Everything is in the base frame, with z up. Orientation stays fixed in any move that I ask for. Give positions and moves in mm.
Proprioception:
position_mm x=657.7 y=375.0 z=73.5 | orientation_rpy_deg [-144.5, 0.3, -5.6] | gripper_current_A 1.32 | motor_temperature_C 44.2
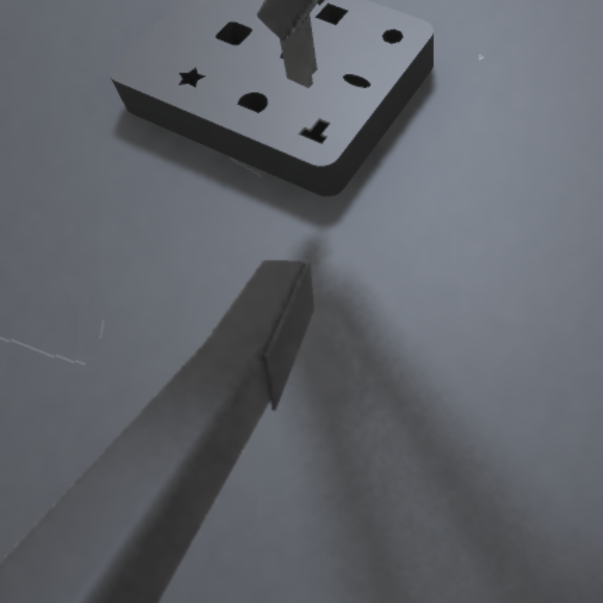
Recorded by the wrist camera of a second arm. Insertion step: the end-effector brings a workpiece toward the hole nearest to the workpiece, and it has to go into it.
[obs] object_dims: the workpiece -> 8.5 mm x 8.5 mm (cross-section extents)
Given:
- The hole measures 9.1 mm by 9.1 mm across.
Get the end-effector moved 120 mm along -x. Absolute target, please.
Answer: x=537.7 y=375.0 z=73.5
